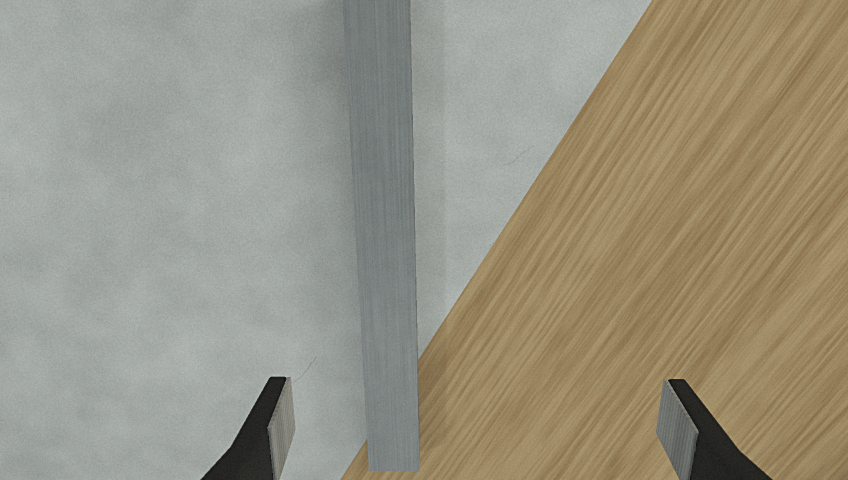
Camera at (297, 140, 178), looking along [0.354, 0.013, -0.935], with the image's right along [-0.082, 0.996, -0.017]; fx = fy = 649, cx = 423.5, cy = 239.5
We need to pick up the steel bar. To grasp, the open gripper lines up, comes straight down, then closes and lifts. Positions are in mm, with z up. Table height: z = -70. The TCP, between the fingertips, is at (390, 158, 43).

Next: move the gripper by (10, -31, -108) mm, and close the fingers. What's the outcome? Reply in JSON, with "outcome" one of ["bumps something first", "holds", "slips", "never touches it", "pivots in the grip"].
{"outcome": "holds"}

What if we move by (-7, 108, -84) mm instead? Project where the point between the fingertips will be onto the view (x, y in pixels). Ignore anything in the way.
(760, 276)

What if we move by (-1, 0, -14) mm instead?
(472, 371)

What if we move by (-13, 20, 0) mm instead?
(565, 367)

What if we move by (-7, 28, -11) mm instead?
(584, 367)
